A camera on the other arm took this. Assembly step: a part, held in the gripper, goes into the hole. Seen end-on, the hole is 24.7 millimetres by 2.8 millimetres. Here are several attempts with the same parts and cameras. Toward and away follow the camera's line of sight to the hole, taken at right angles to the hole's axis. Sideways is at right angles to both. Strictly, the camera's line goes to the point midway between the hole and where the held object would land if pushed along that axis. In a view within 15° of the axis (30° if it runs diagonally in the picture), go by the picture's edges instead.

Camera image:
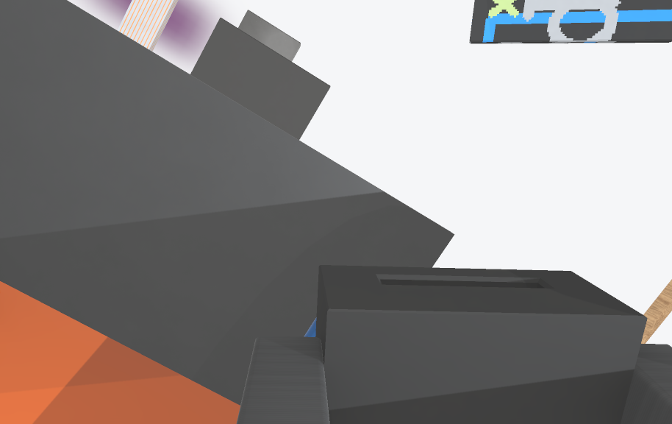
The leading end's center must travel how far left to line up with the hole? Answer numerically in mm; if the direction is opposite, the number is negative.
+8.2

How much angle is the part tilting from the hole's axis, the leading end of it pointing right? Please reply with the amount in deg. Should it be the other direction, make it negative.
-0.2

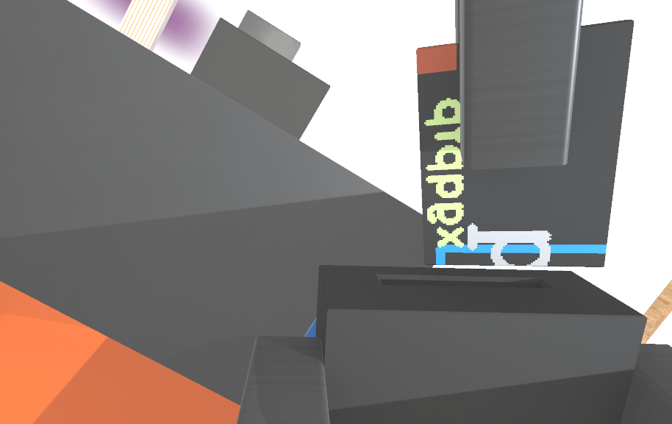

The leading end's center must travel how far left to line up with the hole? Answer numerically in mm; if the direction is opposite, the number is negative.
+5.7

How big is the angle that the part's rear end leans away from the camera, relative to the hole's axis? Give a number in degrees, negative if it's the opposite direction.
-9.5

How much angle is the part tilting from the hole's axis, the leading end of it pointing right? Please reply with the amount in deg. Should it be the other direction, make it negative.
+6.1

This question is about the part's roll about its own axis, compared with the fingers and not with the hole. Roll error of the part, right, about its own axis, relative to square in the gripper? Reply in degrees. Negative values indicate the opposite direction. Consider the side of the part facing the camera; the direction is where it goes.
0.0

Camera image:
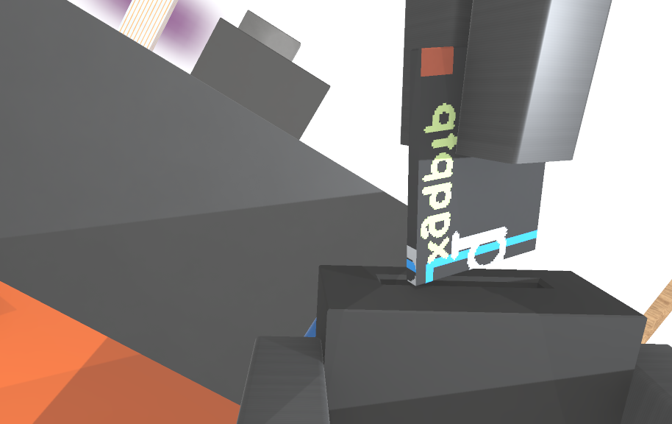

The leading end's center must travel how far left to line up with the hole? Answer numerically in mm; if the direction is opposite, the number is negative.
+1.2

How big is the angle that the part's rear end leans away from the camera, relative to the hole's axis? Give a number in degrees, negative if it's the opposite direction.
-5.9

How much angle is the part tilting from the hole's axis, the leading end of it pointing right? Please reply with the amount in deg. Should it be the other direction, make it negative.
+3.4

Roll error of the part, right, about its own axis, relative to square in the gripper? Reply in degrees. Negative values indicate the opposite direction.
-0.1

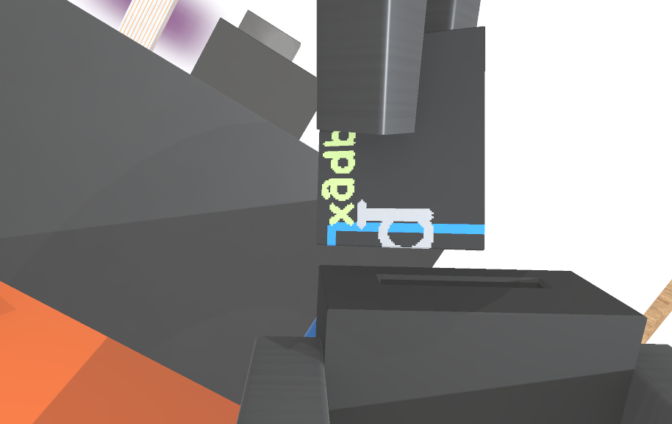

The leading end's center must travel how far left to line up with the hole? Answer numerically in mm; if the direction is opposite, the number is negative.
-10.0

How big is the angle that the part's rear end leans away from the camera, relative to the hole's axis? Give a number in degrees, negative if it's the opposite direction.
+17.7

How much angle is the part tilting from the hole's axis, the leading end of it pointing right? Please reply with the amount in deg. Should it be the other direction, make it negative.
+5.7

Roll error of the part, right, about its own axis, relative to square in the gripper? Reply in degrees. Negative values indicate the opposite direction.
+24.2

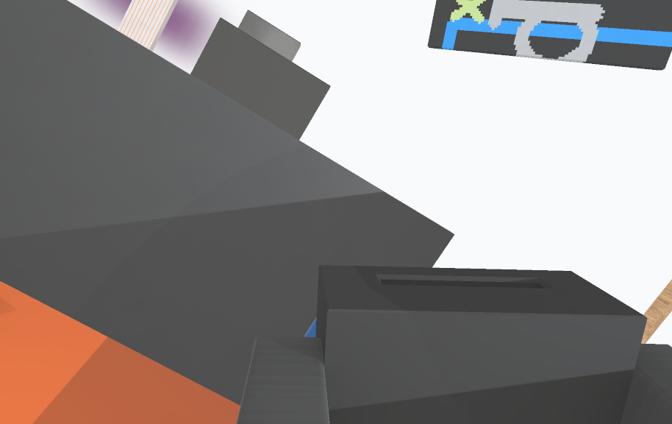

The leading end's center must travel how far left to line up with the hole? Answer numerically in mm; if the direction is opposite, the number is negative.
+4.6

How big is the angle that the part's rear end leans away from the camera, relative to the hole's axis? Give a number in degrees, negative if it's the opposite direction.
-4.6

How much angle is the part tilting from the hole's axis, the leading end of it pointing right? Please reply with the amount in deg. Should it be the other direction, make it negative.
-6.3

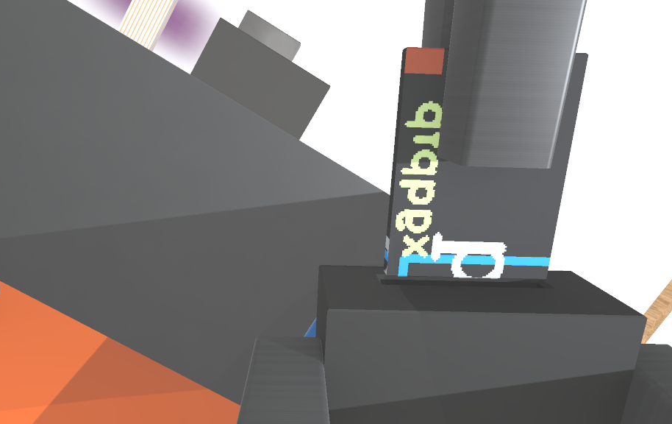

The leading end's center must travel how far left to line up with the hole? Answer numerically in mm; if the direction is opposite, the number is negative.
0.0

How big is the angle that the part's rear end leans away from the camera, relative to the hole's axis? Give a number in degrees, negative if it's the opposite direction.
0.0

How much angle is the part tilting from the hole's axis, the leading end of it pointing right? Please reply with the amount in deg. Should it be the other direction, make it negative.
0.0

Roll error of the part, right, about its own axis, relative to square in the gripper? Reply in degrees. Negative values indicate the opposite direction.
0.0

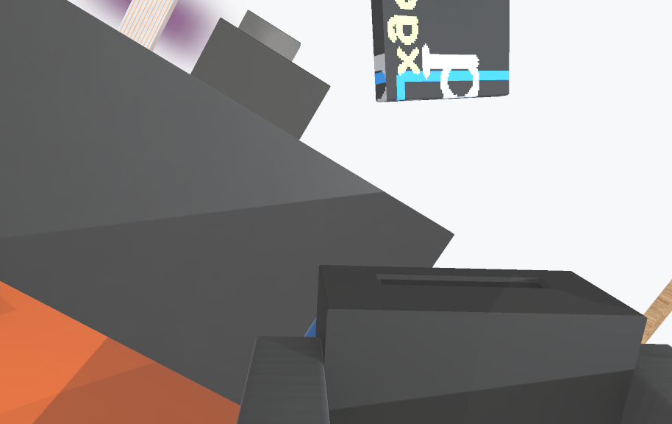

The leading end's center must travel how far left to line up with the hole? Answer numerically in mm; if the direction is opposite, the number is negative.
-5.2

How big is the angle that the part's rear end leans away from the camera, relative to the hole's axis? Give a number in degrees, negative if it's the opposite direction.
+2.0

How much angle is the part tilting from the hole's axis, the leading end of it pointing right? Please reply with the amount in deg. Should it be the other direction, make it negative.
+7.7

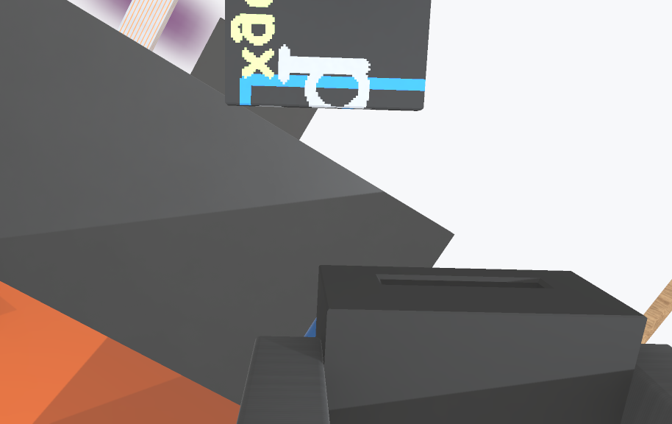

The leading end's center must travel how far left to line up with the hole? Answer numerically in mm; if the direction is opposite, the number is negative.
-20.4

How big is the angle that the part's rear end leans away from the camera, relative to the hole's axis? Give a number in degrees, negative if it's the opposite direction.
+5.1

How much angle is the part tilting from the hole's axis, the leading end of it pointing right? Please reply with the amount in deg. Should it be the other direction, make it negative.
+1.6
